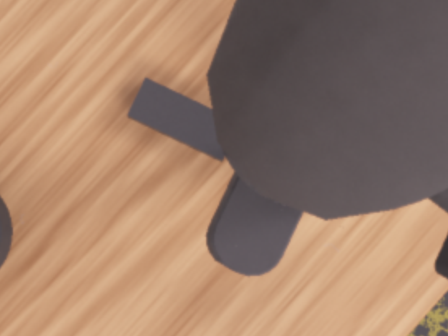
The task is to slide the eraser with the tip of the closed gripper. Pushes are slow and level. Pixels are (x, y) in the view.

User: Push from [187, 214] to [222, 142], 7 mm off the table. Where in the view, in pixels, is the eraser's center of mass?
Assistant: [184, 120]

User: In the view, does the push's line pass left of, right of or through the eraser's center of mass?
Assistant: Right of it

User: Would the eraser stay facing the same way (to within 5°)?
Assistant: No.
